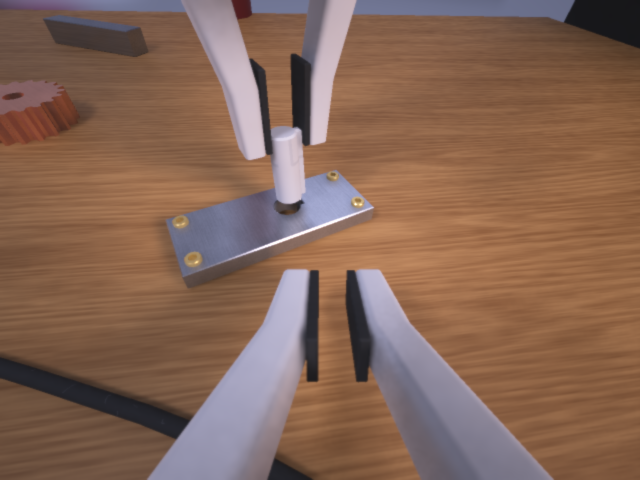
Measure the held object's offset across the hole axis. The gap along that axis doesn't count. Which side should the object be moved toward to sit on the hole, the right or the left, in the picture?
left
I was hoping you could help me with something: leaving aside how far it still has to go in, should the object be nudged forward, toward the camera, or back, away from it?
forward
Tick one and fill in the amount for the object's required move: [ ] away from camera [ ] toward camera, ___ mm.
Toward camera, 1.3 mm
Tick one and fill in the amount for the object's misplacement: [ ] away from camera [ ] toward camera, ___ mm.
Away from camera, 1.3 mm
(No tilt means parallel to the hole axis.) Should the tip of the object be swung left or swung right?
It should be swung left.
